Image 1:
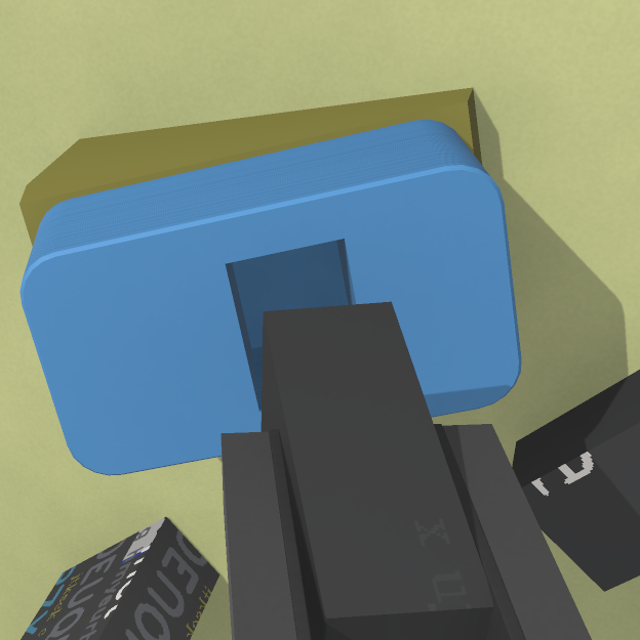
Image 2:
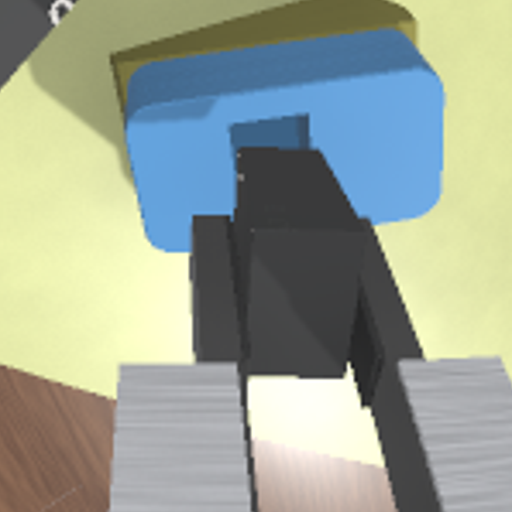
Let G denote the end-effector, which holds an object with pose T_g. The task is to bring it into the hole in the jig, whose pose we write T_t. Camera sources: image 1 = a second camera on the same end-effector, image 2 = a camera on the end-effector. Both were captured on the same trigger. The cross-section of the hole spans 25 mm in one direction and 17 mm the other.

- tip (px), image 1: (322, 374)
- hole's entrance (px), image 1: (300, 328)
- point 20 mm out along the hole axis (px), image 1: (314, 397)
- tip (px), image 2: (274, 205)
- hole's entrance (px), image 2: (273, 169)
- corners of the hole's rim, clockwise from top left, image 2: (228, 124), (308, 113), (314, 210), (240, 221)
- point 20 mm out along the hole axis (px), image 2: (287, 222)
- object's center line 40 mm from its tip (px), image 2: (297, 291)
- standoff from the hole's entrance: 14 mm
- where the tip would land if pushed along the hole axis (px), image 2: (266, 169)
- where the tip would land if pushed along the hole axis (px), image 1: (311, 327)
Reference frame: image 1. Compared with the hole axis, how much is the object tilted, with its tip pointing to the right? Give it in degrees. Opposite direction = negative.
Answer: -1
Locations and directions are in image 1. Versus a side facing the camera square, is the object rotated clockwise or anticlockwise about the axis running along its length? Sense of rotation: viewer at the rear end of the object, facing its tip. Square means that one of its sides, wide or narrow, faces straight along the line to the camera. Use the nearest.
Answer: clockwise
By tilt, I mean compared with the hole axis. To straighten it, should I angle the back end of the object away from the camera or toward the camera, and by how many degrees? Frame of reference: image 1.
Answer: Toward the camera, 15 degrees
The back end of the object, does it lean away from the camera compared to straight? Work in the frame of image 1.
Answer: Yes
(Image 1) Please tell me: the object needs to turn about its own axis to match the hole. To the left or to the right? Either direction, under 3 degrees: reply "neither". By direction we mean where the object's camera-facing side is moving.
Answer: left
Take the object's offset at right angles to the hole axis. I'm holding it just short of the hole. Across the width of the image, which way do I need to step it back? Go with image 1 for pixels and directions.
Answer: To the left.
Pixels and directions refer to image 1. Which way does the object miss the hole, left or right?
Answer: right
